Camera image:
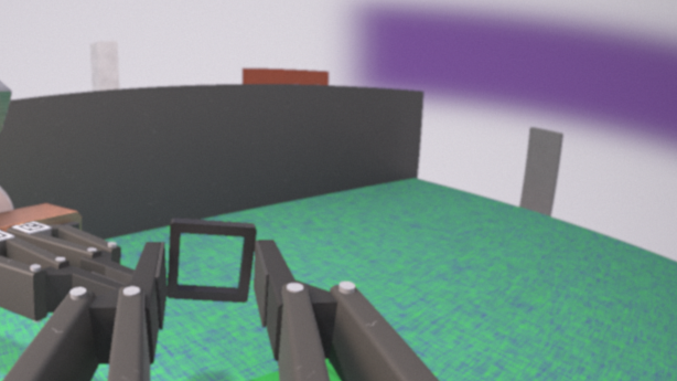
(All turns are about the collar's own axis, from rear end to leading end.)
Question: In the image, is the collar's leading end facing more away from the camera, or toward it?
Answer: away
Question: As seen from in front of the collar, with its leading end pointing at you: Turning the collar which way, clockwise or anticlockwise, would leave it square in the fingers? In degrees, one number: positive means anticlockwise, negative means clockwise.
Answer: -5
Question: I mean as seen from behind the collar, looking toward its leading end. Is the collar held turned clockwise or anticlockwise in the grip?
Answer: clockwise
